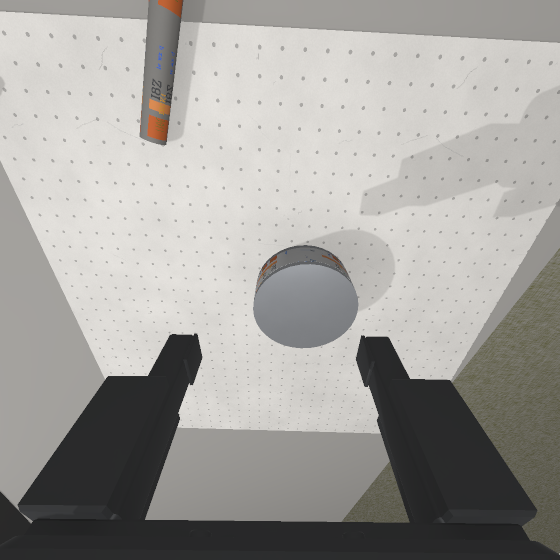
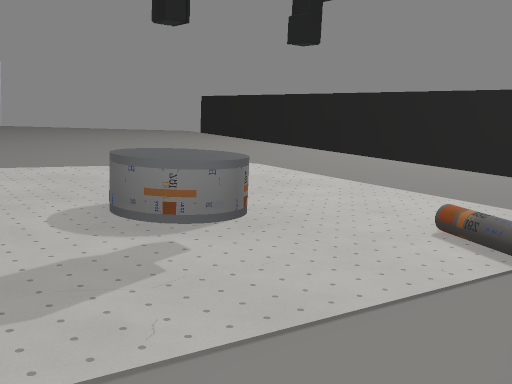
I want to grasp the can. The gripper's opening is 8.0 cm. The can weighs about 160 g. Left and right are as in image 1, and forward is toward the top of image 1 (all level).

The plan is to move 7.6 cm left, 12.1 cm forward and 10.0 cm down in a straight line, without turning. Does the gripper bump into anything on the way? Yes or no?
No
